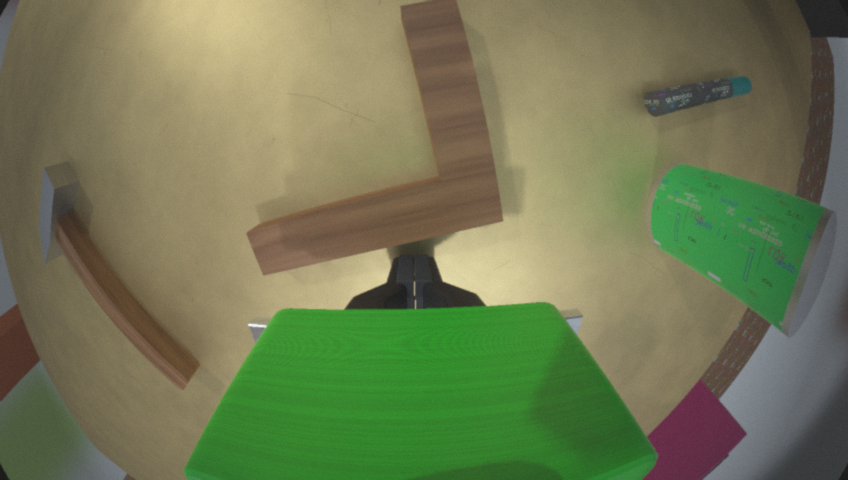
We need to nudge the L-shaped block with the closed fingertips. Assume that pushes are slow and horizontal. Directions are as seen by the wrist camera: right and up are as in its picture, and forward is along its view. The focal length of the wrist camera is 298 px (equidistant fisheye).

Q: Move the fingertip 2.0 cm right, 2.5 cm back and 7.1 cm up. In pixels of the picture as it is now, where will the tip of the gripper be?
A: (455, 129)

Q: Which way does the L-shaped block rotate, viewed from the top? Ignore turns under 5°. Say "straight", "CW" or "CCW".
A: CCW

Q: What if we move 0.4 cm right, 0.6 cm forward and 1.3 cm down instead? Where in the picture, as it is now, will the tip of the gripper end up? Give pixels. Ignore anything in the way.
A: (421, 293)

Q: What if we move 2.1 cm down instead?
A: (414, 310)

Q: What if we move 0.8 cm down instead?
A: (414, 286)

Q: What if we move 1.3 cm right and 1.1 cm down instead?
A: (437, 291)
